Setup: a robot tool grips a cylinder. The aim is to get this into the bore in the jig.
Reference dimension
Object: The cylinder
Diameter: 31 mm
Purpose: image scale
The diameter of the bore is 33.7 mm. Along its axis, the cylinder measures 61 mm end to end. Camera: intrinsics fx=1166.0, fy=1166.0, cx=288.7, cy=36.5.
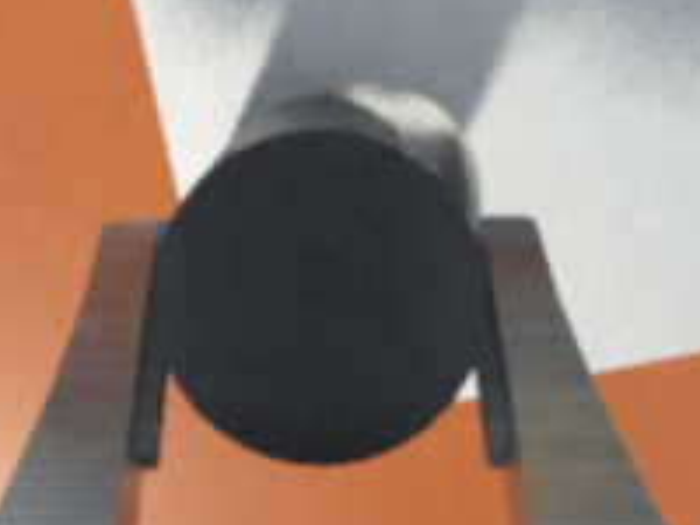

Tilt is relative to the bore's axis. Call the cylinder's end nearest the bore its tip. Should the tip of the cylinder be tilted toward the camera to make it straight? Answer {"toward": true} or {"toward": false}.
{"toward": true}
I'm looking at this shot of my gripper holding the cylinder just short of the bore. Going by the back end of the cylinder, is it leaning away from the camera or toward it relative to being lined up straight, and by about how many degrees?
Toward the camera, 7°
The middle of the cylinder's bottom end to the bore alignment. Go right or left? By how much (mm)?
Right, 7 mm
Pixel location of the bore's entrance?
(366, 197)
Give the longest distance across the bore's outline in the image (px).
230 px
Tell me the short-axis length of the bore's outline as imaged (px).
223 px
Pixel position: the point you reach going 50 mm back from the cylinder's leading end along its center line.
(319, 274)
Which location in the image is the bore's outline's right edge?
(480, 180)
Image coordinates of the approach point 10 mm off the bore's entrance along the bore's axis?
(370, 215)
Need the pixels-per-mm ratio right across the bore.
6.8
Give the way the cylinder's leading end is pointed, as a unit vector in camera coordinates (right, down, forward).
[0.02, 0.00, 1.00]
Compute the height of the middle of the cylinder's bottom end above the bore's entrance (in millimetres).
3 mm
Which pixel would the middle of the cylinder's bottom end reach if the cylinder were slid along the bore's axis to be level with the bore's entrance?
(317, 197)
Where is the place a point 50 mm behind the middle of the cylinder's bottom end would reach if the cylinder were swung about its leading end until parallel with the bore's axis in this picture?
(326, 335)
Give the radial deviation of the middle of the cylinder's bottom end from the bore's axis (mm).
7 mm
